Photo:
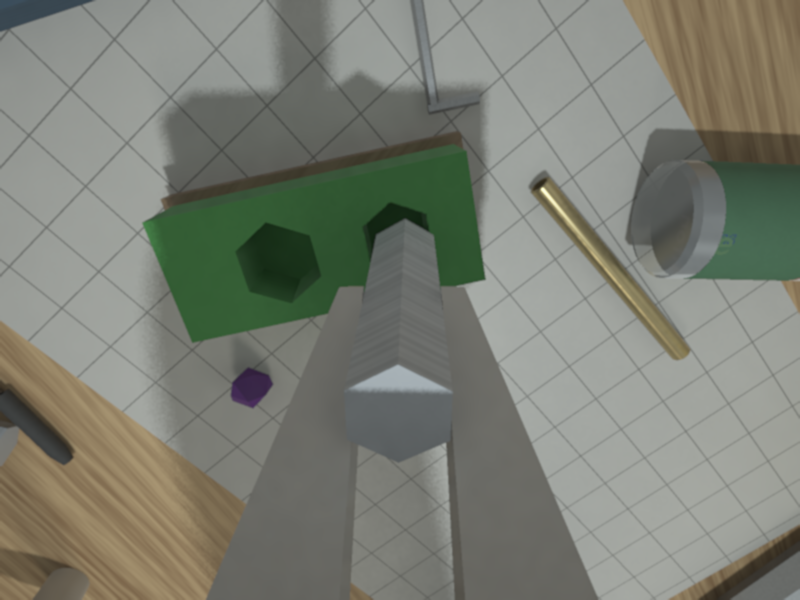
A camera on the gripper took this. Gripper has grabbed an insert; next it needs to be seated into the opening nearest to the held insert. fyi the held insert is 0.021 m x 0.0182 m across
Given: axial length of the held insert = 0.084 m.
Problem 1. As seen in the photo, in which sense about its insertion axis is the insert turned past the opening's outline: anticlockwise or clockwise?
clockwise
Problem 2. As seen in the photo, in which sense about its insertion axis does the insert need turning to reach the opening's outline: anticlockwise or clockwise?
anticlockwise
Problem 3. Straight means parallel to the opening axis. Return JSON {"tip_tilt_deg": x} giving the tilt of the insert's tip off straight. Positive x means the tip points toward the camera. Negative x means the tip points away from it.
{"tip_tilt_deg": 3}
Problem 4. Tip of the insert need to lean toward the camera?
No
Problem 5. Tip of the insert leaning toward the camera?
Yes
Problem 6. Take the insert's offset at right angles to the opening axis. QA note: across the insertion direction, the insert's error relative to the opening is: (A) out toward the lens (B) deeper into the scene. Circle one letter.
B
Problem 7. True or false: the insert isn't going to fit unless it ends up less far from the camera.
True
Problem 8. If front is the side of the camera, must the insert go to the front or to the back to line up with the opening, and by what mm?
To the front, 3.0 mm.
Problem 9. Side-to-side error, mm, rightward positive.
1.5 mm
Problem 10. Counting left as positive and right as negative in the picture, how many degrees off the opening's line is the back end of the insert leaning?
5°
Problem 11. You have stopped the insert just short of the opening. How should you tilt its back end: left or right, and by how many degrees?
Right, 5°
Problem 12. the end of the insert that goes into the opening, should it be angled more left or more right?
left
